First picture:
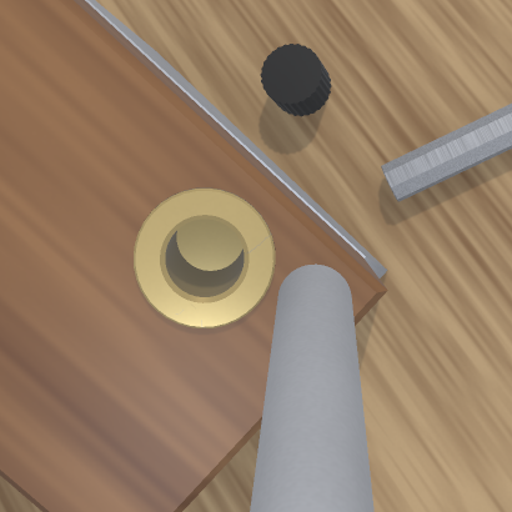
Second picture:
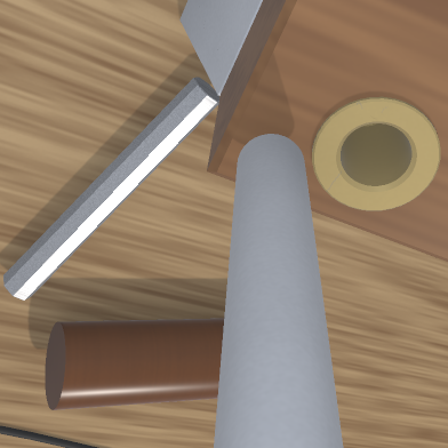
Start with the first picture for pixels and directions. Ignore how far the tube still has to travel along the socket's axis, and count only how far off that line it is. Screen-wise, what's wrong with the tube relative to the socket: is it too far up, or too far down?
It's too far down on the screen.

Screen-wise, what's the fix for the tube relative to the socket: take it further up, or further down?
Take it further up on the screen.

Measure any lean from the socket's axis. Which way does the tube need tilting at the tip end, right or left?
Left

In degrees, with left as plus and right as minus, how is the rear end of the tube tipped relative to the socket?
+4.5°

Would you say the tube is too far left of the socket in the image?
No

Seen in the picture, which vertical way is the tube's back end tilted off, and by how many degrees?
Down, 7.7°

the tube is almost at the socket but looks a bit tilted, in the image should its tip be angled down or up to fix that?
its tip should be angled down.
